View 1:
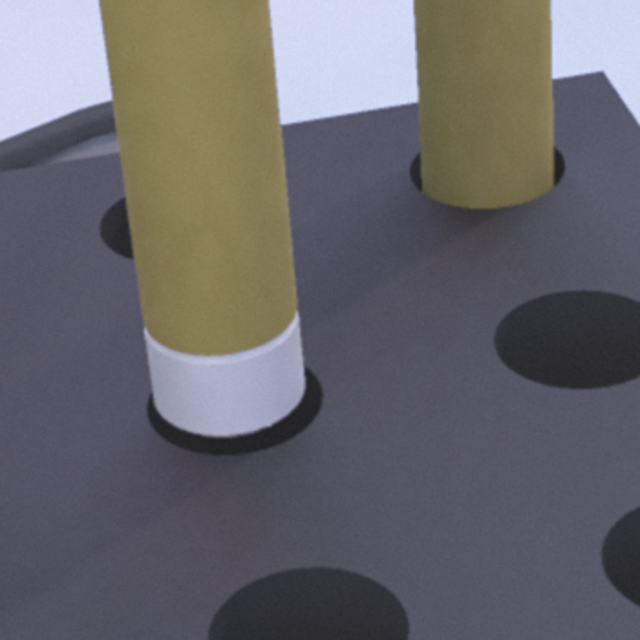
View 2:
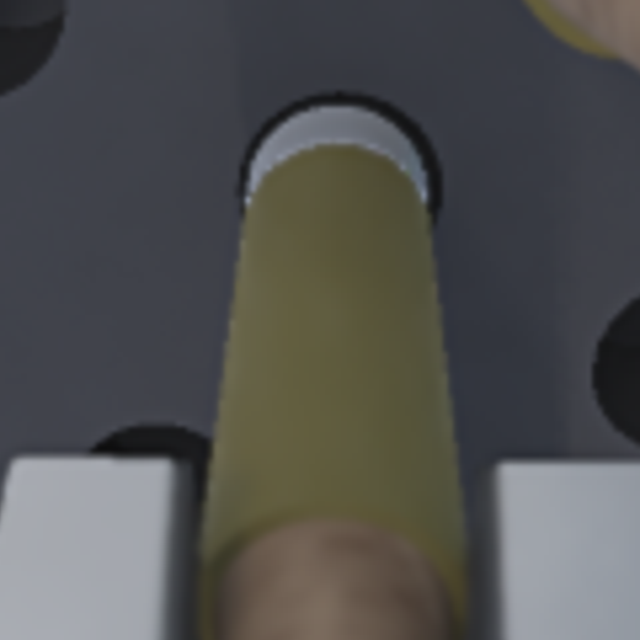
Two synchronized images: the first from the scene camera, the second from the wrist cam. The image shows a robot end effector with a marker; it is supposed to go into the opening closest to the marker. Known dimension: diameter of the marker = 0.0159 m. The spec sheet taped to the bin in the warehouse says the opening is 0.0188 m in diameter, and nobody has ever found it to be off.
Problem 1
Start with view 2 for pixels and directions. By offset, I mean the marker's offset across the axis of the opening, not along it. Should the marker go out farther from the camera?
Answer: Yes
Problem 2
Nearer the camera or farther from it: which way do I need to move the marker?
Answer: Farther from it.
